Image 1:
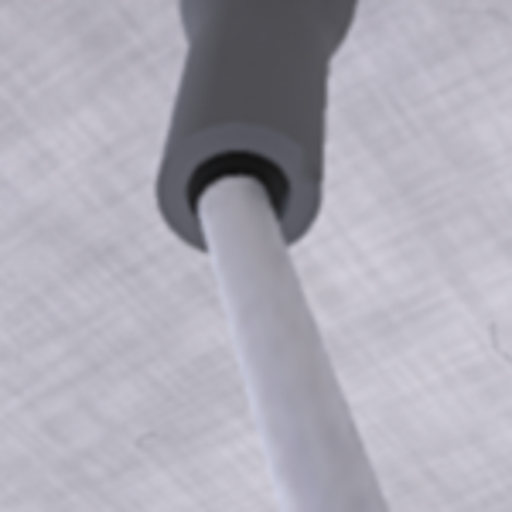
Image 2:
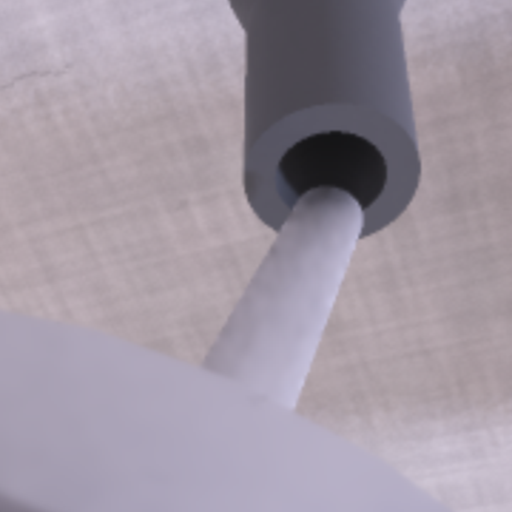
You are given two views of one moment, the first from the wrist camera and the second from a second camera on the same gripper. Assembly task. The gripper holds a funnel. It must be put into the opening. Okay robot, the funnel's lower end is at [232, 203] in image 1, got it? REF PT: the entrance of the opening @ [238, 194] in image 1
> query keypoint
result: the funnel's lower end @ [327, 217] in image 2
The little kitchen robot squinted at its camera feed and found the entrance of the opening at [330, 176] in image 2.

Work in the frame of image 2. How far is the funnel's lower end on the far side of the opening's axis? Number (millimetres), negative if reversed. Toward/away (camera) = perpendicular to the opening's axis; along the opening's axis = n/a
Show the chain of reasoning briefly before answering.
Image 2: tip at [327, 217], opening at [330, 176]
Image 1: tip at [232, 203], opening at [238, 194]
Let g be the gap along the axis, d the offset away from image 2's camera, and s the offset to the right in image 2
s ≈ -0.4 mm
In image 2 it looks 3.7 mm out along the axis: 0.58 g + 0.81 d = 3.7
In image 1 it looks 0.9 mm out along the axis: 0.58 g - 0.72 d + 0.39 s = 0.9
Solving: g = 4.0 mm, d = 1.7 mm
=> 1.7
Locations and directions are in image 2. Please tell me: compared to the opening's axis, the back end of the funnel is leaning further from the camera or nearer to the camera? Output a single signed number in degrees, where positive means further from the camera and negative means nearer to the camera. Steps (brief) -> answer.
Tip at [327, 217]
30 mm back along its center line: [248, 384]
If it were straight, that would be at [340, 455]
The difference has a component of 61.8 px nearer to the camera
At about 9.31 px/mm, that's 61.8 / 9.31 = 6.6 mm
Its back end leans asin(6.6 / 30) = 13° that way, so its tip points further from the camera
=> -13
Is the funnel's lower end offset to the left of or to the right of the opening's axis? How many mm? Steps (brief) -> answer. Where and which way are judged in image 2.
Tip at [327, 217], opening at [330, 176]
Gap along the axis ≈ 4.0 mm
Pushed straight in, it lands at [326, 192]
Its miss has a component of 4.9 px to the left
Scale that way ≈ 11.1 px/mm
Offset = 4.9 / 11.1 = 0.4 mm
=> Left, 0.4 mm
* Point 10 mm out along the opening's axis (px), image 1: [230, 258]
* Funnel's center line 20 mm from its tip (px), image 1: [284, 365]
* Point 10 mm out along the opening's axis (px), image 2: [334, 243]
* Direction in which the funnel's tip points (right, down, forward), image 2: [0.42, -0.50, 0.76]
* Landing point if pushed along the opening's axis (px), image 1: [235, 178]
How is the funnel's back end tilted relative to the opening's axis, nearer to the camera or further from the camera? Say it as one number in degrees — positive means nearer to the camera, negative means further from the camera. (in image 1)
-5
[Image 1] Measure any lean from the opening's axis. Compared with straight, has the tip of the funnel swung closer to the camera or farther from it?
closer
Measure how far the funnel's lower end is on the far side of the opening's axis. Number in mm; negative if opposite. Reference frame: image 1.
-1.7
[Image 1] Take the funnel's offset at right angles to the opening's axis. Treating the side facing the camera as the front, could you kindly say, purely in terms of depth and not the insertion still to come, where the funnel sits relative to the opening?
In front of it
